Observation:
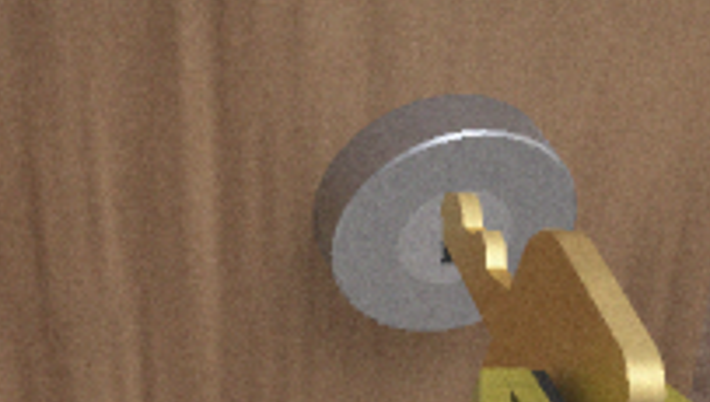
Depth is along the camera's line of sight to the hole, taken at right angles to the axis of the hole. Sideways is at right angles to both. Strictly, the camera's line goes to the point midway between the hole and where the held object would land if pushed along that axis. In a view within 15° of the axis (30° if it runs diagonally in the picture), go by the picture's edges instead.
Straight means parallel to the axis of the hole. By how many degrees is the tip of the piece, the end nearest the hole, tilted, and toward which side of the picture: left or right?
2.4° to the right
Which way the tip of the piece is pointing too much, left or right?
It points too much to the right.
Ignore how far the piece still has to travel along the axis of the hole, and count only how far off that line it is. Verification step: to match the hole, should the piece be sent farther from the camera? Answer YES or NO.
YES
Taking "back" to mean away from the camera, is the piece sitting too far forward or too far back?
too far forward
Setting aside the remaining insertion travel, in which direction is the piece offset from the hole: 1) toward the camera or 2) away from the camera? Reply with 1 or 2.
1
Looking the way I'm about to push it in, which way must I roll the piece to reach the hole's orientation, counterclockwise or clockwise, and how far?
Counterclockwise, 11.2°.
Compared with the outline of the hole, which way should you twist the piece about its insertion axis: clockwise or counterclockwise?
Twist it counterclockwise.
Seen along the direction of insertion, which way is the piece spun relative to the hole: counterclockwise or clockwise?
It's spun clockwise.
